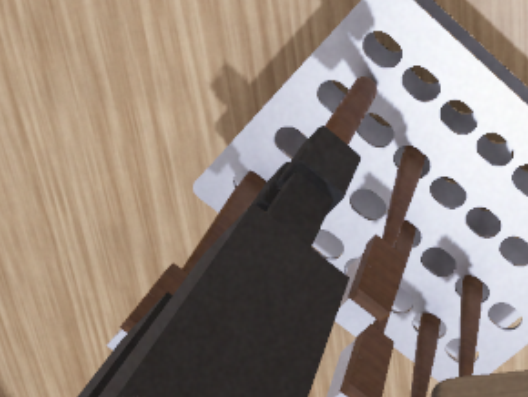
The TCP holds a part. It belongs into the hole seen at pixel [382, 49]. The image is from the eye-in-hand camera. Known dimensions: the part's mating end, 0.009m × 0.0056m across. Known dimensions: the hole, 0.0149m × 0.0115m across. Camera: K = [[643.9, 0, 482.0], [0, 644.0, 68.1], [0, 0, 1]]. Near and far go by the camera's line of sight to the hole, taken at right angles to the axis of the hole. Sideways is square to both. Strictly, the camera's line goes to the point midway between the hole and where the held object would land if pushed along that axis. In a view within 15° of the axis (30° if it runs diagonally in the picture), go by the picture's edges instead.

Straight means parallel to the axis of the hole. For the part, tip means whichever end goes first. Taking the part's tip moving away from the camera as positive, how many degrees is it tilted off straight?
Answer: -2.0°
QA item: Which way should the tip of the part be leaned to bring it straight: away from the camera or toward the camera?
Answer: The tip should be leaned 2.0° away from the camera.
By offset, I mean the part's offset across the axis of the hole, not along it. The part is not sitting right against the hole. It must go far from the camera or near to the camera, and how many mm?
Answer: Near to the camera, by 13 mm.
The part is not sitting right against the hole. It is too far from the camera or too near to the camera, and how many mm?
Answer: Too far from the camera, by 13 mm.
